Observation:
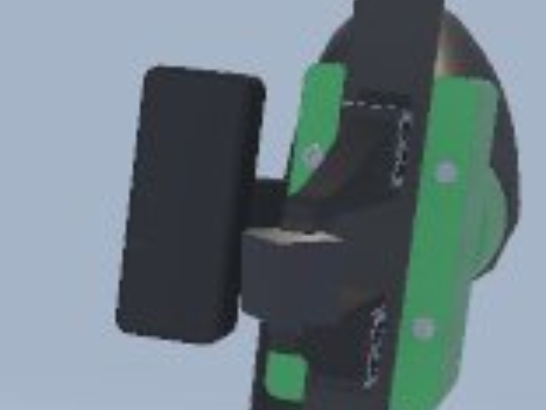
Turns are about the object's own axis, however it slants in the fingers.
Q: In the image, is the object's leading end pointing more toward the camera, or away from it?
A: toward
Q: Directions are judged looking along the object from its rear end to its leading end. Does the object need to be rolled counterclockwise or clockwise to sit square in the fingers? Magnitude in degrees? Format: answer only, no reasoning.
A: 8° counterclockwise
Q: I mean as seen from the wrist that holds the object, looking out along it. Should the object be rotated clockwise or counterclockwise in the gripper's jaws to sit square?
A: counterclockwise
